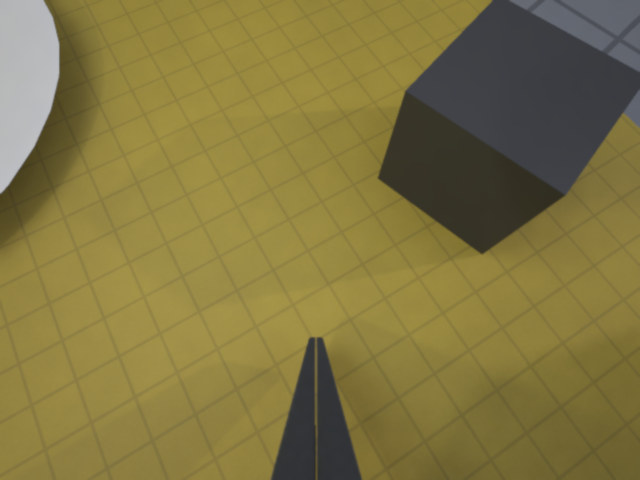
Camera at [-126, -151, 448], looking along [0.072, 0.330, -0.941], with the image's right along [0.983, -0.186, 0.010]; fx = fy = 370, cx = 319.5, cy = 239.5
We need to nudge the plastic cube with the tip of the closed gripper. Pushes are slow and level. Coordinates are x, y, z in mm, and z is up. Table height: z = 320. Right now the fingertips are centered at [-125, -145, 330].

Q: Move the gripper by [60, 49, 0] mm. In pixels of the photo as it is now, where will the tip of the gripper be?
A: [455, 178]

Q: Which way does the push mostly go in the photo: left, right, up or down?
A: up

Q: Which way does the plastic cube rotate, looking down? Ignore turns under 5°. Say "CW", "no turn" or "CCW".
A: no turn
